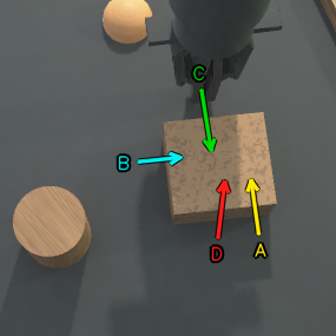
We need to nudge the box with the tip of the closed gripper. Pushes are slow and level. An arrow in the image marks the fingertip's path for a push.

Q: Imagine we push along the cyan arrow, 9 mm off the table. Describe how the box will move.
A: It slides, and turns clockwise by about 5° (seen from above).
